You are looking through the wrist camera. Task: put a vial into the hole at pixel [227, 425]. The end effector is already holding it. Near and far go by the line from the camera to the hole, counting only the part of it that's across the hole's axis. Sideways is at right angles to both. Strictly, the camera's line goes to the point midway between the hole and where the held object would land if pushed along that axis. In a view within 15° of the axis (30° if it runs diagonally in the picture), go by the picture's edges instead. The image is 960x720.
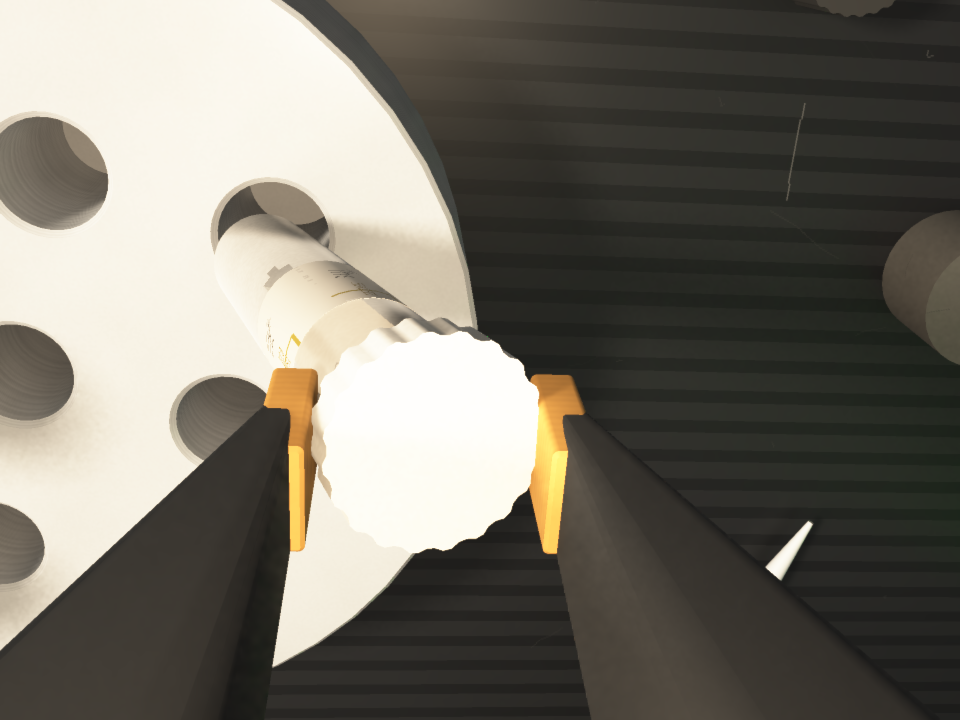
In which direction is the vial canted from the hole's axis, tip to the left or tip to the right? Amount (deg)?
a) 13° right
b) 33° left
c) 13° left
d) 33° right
c
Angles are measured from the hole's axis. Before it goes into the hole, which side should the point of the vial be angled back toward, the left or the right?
It should be angled back toward the right.
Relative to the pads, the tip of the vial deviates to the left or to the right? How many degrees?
17° left
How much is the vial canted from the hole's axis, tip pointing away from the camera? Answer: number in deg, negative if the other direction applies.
13
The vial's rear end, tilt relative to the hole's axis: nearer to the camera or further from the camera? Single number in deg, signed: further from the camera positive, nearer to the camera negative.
-13
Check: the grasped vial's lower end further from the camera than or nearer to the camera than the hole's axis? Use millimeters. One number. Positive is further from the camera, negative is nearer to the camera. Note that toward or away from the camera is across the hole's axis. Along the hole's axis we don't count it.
-46
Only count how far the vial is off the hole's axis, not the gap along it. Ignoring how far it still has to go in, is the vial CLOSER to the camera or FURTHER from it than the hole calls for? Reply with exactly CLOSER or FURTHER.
CLOSER
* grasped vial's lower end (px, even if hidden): (263,262)
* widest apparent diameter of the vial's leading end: 89 px
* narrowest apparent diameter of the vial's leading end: 87 px
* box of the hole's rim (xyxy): [175, 379, 279, 469]
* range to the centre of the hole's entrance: 25.9 cm
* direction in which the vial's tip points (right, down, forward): [-0.36, -0.27, 0.89]
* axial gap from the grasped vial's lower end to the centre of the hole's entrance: 4 mm
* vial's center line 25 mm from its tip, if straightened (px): (249,301)
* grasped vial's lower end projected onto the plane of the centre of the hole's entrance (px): (266,256)
